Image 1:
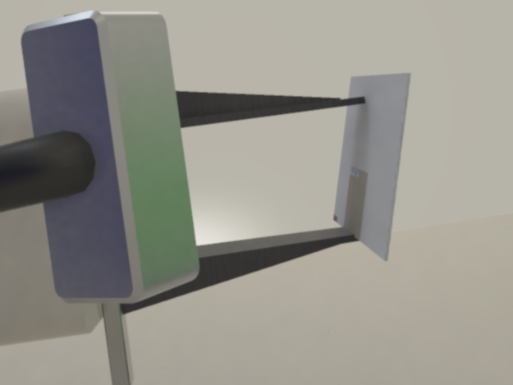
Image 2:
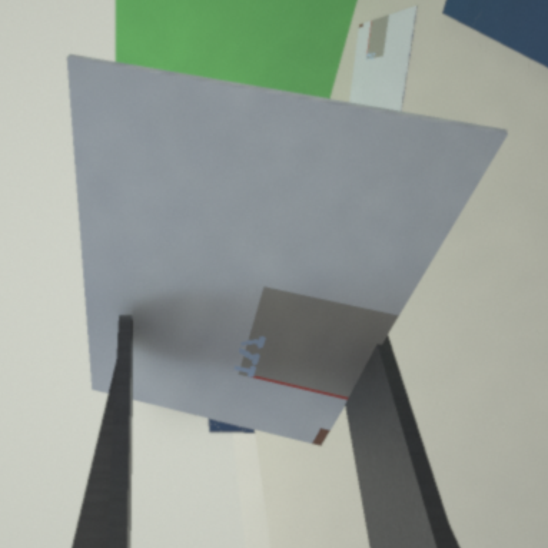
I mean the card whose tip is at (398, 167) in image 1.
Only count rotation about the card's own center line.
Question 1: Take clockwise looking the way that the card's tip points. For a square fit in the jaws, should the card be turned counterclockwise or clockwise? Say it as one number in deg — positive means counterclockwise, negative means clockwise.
-14
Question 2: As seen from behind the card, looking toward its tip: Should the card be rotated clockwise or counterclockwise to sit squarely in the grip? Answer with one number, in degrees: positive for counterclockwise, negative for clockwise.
-14
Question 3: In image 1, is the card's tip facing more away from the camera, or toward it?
toward
